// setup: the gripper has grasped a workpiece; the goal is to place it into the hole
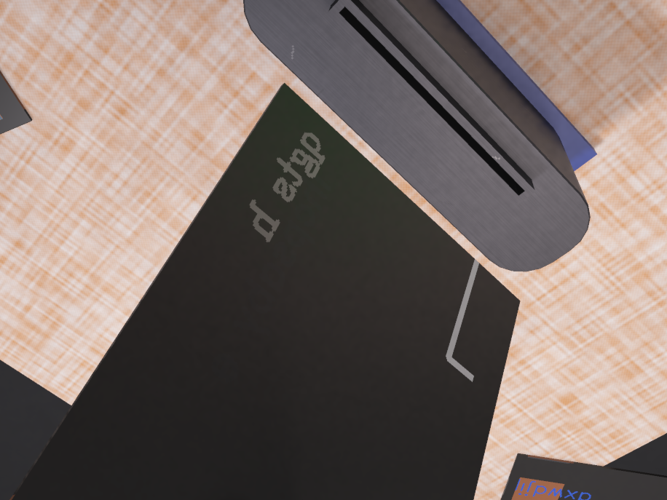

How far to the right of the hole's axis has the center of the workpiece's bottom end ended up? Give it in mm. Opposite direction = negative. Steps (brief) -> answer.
Tip at x=409, y=200, hole at x=437, y=106
Gap along the axis ≈ 40.5 mm
Pushed straight in, it lands at x=411, y=108
Its miss has a component of 25.6 px to the left
Scale that way ≈ 4.92 px/mm
Offset = 25.6 / 4.92 = 5.2 mm
Answer: -5.2
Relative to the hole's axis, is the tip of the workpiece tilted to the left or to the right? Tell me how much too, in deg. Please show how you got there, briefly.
Tip at x=409, y=200
50 mm back along its center line: x=293, y=490
If it were straight, that would be at x=406, y=437
The difference has a component of 124.7 px to the left
At about 9.2 px/mm, that's 124.7 / 9.2 = 13.6 mm
Its rear end leans asin(13.6 / 50) = 16° that way, so its tip points to the right
Answer: 16 degrees right
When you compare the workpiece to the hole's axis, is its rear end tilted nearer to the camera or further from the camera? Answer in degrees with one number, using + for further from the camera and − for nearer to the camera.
16
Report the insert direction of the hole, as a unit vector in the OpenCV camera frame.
[0.12, -0.54, 0.83]
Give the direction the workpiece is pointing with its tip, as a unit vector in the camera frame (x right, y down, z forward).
[0.35, -0.73, 0.59]
